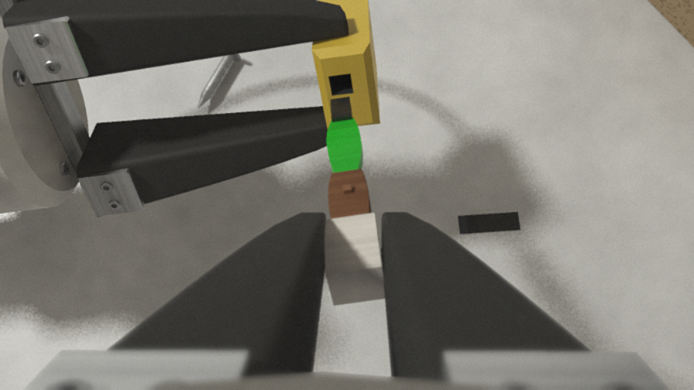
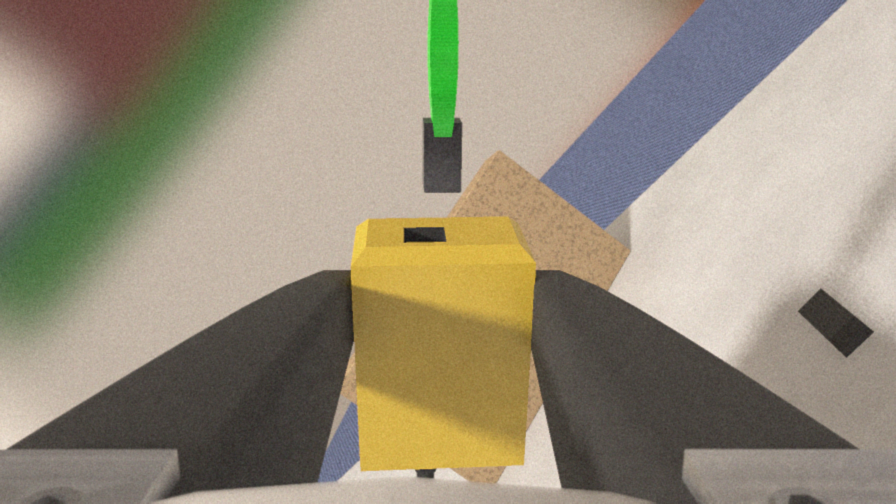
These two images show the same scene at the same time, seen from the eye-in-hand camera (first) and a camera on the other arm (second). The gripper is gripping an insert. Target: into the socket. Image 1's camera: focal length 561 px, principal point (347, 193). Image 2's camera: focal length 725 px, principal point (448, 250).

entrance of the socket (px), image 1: (341, 84)
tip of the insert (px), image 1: (341, 105)
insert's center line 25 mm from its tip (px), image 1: (345, 152)
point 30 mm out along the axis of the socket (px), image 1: (339, 137)
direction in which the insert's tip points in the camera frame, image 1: [-0.05, -0.64, 0.77]
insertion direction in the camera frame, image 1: [0.01, -0.64, 0.77]
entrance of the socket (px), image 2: (424, 234)
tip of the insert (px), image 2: (441, 188)
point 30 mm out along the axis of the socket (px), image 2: (423, 52)
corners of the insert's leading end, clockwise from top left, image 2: (422, 184), (458, 184), (461, 193), (423, 193)
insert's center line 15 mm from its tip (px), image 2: (442, 96)
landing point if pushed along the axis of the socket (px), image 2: (441, 234)
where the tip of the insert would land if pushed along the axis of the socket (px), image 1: (341, 92)
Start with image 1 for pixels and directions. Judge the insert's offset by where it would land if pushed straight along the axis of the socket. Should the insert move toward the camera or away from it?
toward
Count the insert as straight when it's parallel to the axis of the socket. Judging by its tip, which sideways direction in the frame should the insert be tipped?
Right
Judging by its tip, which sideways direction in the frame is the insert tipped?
Left
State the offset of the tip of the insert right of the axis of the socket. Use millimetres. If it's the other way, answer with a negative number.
0.3
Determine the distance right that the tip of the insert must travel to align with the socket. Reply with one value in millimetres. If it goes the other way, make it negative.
-0.3
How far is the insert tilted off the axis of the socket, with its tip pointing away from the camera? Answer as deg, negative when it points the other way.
0
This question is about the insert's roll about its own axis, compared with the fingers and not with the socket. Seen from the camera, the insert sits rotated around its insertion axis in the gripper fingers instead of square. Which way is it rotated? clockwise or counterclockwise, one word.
counterclockwise
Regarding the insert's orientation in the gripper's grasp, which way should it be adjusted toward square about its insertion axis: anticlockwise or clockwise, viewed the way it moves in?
Clockwise
